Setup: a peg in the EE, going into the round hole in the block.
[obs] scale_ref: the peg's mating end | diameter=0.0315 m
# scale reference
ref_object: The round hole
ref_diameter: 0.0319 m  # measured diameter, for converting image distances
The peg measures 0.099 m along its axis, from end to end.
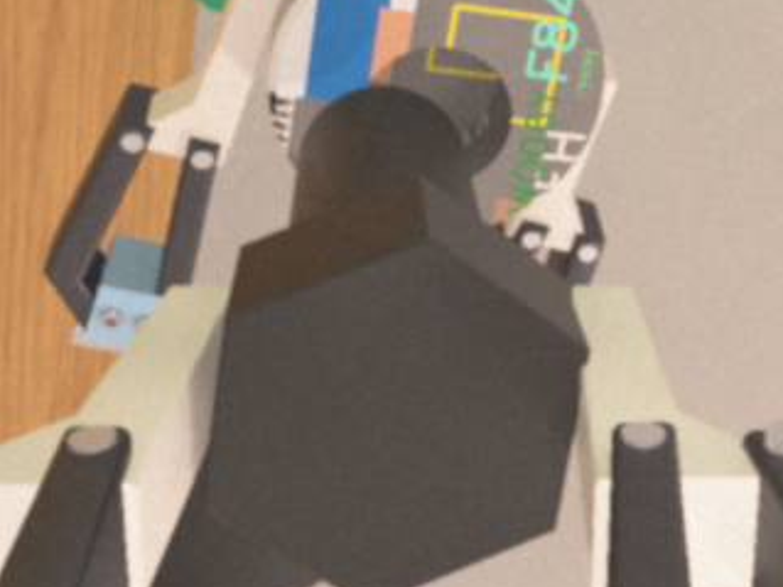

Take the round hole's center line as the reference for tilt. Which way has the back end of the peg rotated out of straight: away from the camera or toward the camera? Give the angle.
Toward the camera, 8.5°
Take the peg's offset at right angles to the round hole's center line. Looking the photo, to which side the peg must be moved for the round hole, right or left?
Right
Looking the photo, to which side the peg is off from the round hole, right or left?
Left
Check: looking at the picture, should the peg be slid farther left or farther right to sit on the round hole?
Farther right
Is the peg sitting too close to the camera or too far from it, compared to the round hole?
Too close
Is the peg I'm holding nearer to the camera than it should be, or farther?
It's nearer than it should be.
